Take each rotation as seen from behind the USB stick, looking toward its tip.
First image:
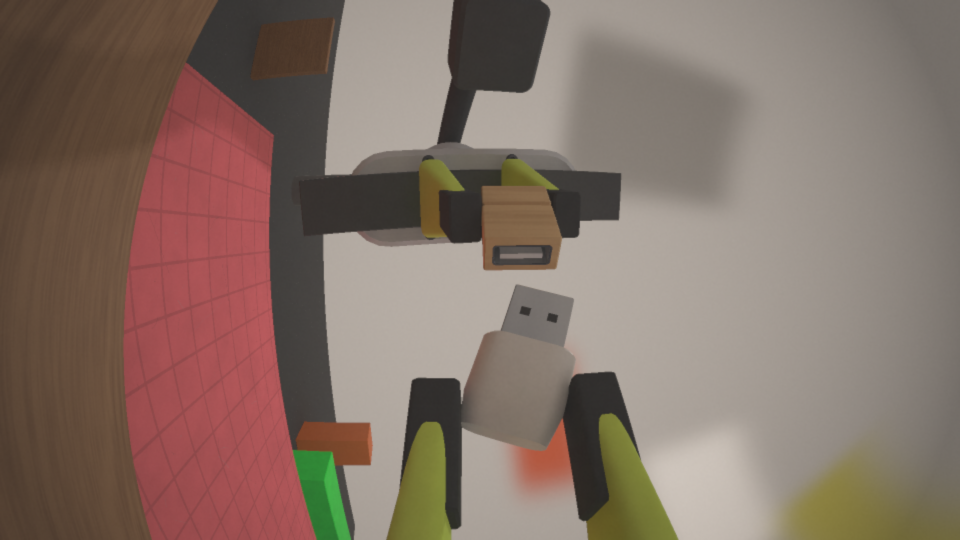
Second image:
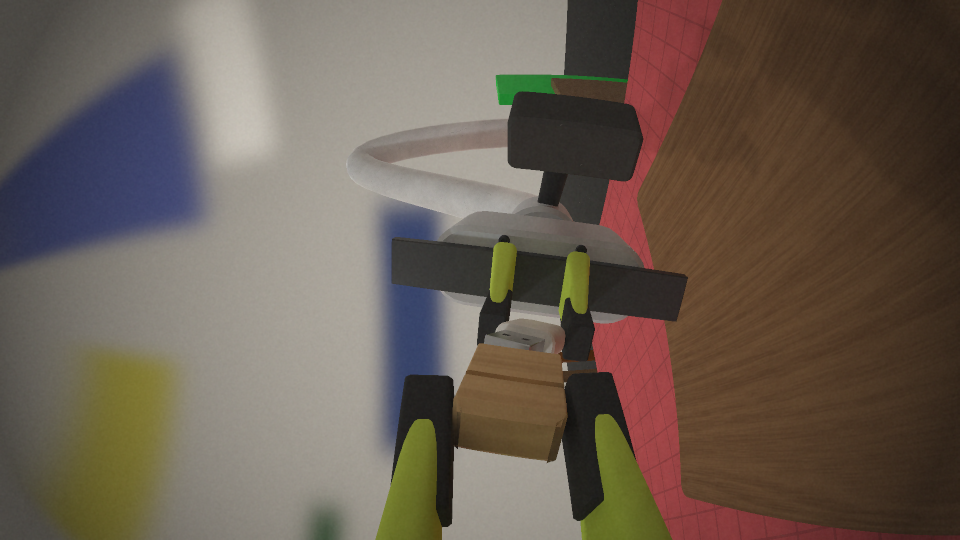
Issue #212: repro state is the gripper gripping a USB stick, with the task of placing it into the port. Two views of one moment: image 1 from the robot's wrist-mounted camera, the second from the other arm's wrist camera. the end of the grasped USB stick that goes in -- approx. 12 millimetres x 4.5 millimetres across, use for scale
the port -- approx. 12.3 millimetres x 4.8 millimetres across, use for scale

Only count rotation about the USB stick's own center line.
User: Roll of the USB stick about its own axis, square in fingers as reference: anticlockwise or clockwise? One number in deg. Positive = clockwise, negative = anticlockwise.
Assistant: -2
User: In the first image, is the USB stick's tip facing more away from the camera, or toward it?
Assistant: Away
